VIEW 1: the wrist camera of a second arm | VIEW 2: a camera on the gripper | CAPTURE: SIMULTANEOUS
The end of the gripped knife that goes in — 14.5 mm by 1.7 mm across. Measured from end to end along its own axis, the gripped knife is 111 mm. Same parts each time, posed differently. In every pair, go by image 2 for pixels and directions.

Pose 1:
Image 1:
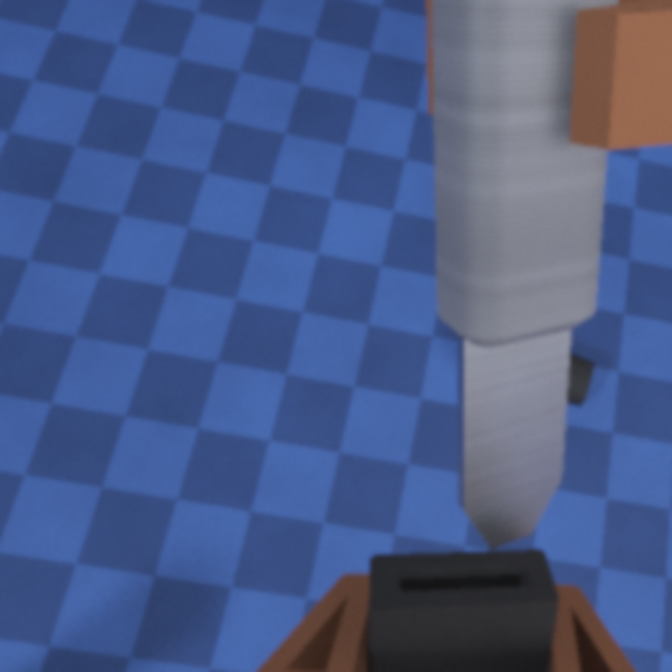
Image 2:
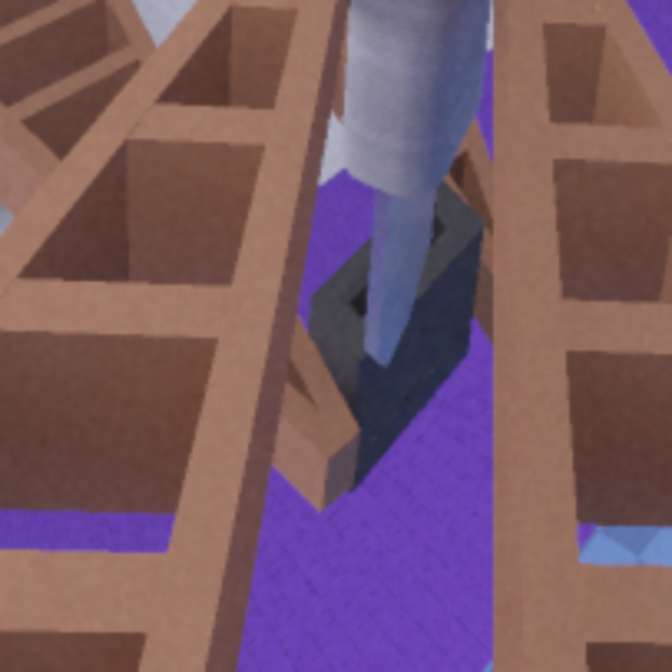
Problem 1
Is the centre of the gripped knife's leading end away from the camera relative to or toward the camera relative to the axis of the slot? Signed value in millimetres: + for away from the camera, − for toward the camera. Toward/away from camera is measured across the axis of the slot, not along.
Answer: -9.6

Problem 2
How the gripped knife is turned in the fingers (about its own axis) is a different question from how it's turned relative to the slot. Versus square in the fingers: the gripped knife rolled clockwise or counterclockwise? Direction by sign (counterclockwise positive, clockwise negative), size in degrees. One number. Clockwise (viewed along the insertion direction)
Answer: -21.5

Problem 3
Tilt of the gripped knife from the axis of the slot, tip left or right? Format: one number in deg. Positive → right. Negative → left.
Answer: -0.1

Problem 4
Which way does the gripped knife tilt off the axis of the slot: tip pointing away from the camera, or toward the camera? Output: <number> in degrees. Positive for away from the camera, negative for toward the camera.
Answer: -5.5

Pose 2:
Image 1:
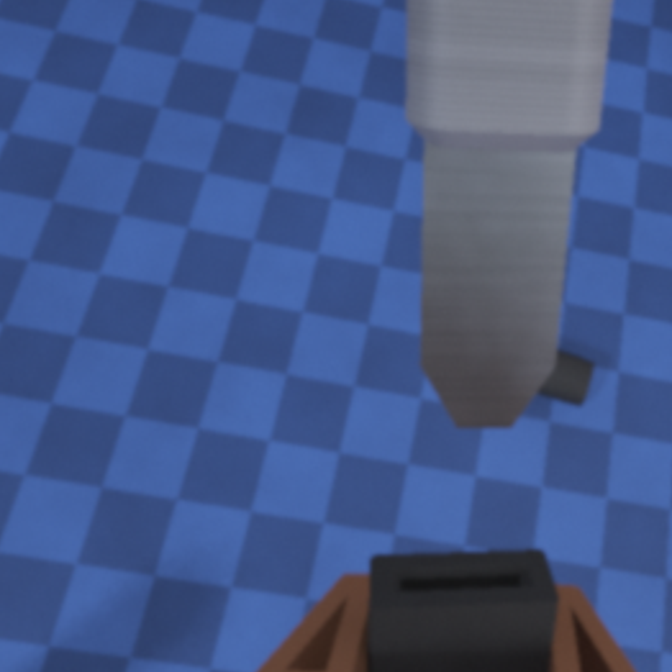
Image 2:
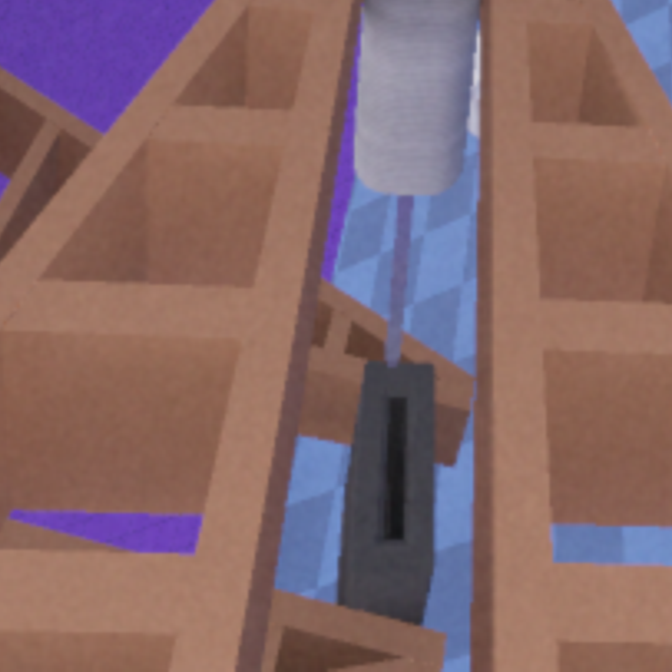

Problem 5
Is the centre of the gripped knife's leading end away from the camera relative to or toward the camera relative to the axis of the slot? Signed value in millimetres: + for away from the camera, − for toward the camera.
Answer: -1.0

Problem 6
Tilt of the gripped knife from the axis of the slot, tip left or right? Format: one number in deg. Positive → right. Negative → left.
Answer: 3.8

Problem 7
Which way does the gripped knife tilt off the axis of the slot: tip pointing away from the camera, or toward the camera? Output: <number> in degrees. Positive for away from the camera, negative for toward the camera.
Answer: -1.4

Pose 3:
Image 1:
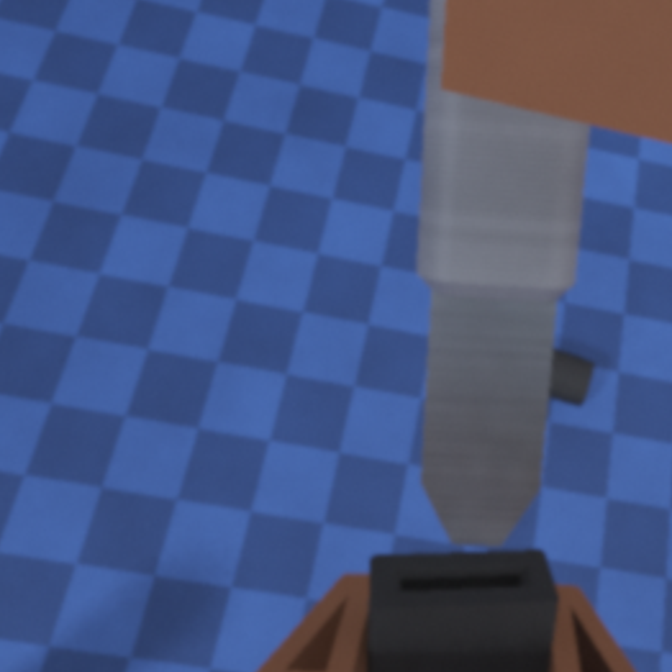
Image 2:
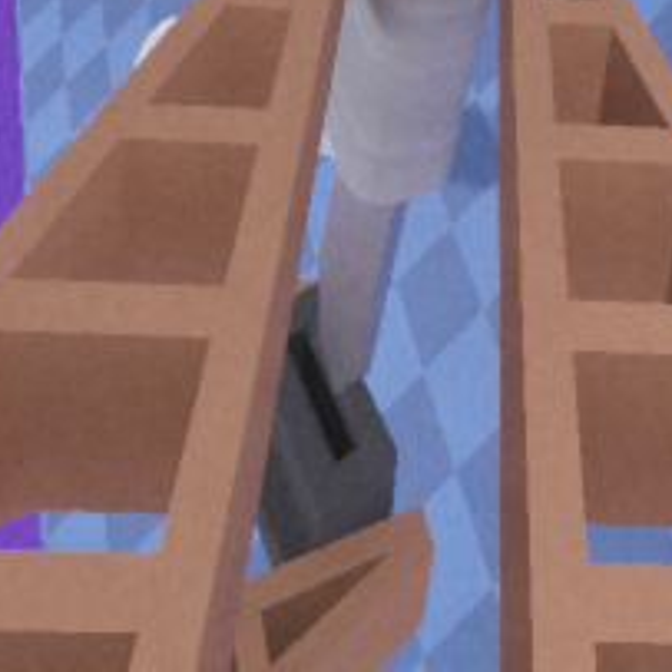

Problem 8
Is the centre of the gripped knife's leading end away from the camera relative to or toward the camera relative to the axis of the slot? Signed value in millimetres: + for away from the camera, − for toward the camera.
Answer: -1.0

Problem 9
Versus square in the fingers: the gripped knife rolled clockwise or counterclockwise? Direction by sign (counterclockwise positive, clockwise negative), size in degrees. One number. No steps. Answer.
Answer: 25.4

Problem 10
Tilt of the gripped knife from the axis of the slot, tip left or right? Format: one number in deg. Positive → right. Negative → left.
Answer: -6.8

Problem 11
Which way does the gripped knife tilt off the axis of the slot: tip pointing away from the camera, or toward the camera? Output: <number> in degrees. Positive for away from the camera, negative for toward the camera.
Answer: -2.9

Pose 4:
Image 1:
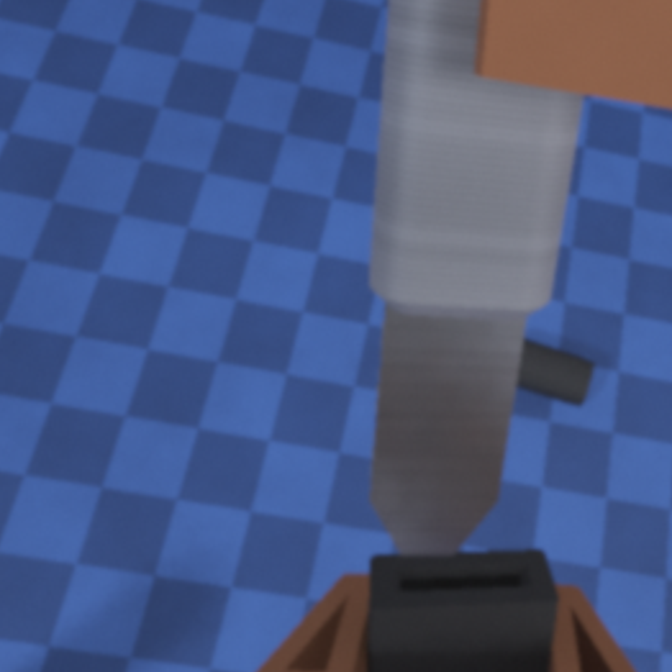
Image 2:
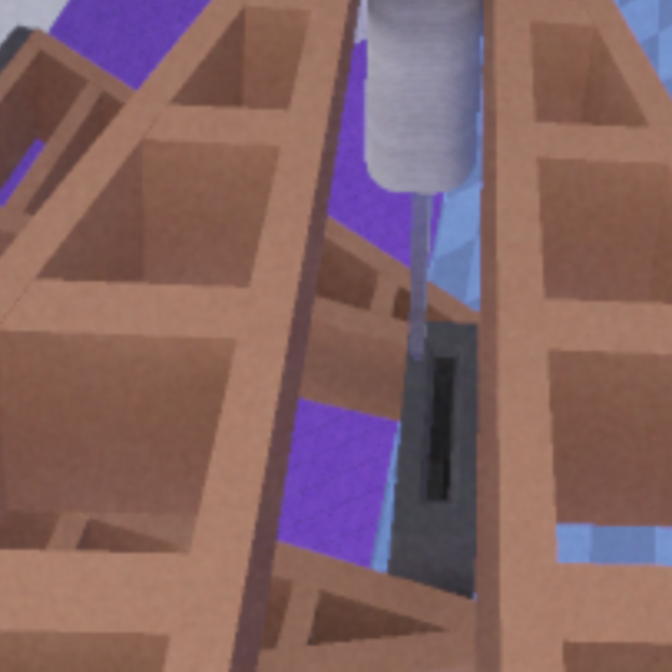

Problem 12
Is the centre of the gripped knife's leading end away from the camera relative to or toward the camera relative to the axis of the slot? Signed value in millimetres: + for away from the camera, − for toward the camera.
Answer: 4.8

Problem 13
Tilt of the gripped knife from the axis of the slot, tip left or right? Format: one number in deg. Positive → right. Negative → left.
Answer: 2.7

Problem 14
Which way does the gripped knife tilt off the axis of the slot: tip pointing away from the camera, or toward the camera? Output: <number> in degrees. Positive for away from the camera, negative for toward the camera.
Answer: 2.5

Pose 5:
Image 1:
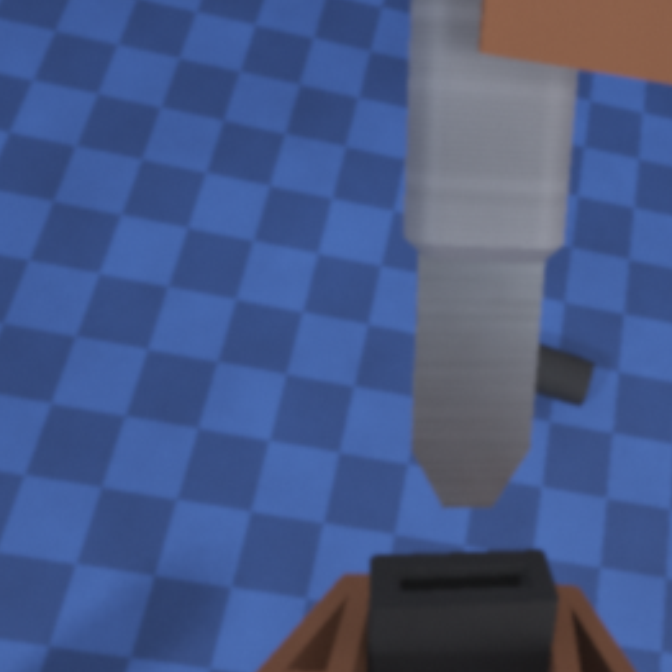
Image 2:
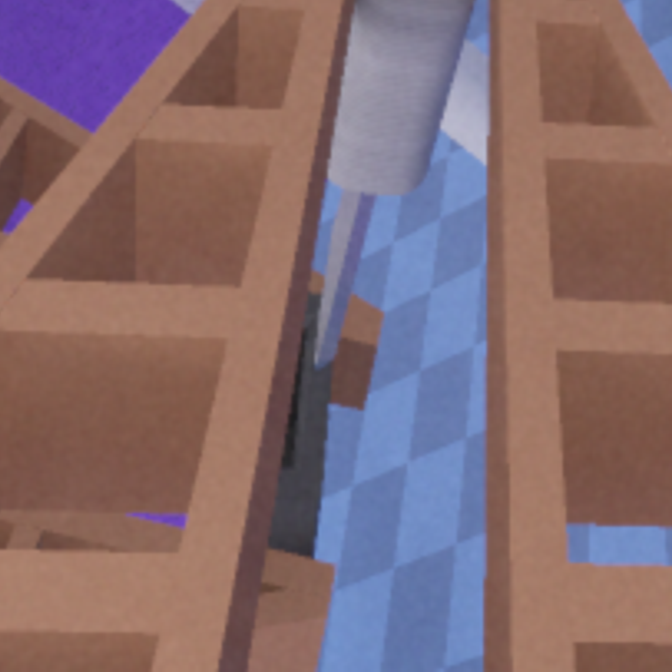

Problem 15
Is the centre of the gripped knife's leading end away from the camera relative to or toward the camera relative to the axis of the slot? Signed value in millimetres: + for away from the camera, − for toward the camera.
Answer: -0.3

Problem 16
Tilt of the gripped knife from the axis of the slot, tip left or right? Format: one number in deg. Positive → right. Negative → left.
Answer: -5.8

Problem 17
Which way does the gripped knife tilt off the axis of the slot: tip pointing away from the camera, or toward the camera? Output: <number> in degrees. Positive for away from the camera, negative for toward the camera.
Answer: -0.3
